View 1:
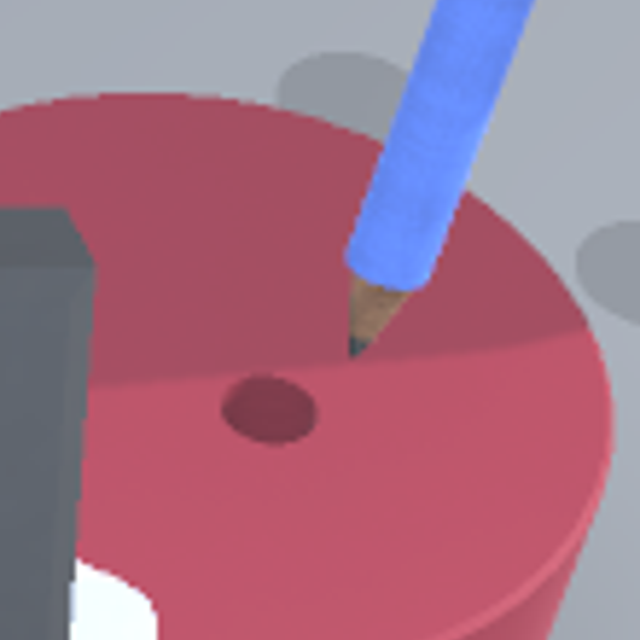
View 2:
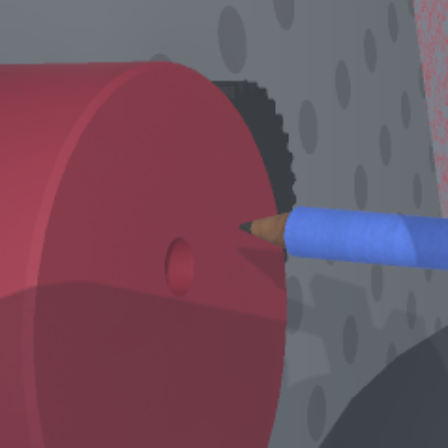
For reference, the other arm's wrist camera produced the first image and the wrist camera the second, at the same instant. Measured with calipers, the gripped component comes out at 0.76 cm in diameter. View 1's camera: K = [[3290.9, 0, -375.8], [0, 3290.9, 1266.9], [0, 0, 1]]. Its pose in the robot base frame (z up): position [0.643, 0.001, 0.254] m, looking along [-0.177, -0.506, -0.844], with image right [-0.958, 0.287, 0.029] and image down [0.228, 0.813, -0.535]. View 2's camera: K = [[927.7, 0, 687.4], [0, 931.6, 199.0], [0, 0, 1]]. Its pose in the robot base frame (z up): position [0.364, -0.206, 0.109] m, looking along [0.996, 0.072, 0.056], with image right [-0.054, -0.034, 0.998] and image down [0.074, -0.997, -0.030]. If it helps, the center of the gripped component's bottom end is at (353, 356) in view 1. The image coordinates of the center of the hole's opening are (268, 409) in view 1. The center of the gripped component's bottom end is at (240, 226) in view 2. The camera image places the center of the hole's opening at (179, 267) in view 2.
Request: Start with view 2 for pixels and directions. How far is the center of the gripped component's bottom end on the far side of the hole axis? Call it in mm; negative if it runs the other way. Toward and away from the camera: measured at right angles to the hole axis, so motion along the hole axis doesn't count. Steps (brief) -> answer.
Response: View 2: leading end at (240, 226), hole at (179, 267)
View 1: leading end at (353, 356), hole at (268, 409)
Let g be the gap along the axis, d the offset away from view 2's camera, and s the offset downward in view 2
s ≈ -5.9 mm
In view 2 it looks 8.1 mm out along the axis: 0.9 g + 0.43 d + 0.01 s = 8.1
In view 1 it looks 6.2 mm across the axis (right is positive): -0.82 d - 0.57 s = 6.2
Solving: g = 10.7 mm, d = -3.5 mm
Final answer: -3.5

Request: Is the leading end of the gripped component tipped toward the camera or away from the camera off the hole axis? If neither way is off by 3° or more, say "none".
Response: away

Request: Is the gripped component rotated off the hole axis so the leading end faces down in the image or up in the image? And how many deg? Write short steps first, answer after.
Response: Leading end at (240, 226)
30 mm back along its center line: (430, 242)
If it were straight, that would be at (441, 220)
The difference has a component of 22.5 px down in the image
At about 6.68 px/mm, that's 22.5 / 6.68 = 3.4 mm
Its back end leans asin(3.4 / 30) = 7° that way, so its leading end points up in the image
Final answer: up, 7°
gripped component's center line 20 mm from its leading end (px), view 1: (427, 155)
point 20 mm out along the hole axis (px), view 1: (312, 239)
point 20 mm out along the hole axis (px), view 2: (312, 262)
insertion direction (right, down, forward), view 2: [-1.00, 0.03, -0.06]
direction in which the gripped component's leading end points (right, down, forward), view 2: [-0.99, -0.08, 0.12]
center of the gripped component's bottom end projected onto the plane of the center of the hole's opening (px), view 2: (168, 228)
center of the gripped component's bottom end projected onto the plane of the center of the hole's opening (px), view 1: (329, 444)
